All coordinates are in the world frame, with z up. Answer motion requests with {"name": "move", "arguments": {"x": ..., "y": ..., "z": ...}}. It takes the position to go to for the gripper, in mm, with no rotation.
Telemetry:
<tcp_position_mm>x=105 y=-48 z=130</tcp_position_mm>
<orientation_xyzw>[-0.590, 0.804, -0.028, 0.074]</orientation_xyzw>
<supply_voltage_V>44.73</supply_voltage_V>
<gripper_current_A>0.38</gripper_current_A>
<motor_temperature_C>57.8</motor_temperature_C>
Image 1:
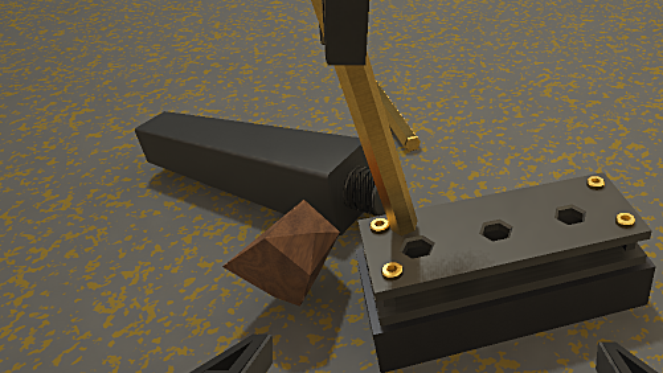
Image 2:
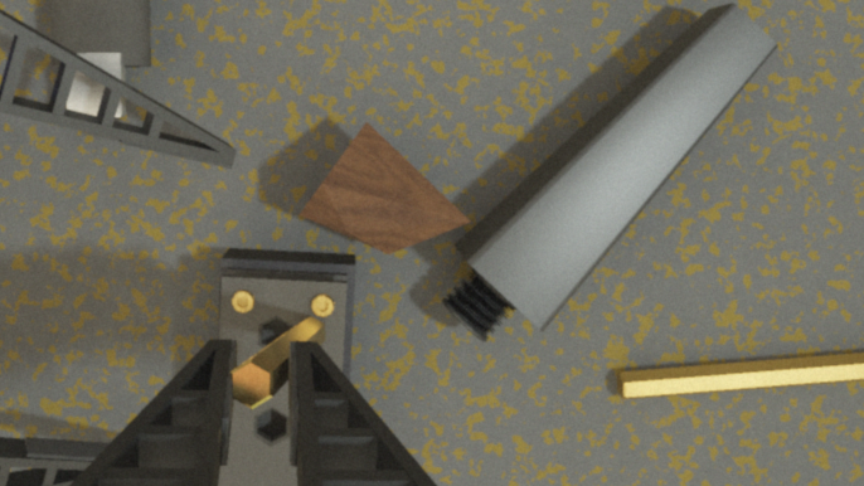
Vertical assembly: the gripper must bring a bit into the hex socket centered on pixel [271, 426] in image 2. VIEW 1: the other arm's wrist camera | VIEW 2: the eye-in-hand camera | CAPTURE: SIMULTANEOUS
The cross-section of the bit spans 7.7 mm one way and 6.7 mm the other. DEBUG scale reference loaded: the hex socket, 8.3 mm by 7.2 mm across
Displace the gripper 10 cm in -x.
{"name": "move", "arguments": {"x": 5, "y": -48, "z": 130}}
